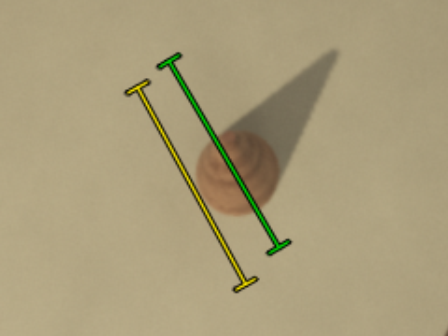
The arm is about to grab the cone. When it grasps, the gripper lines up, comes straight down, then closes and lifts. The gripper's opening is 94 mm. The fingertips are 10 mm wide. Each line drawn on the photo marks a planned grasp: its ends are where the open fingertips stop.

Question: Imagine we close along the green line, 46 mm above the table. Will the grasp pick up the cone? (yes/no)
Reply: yes
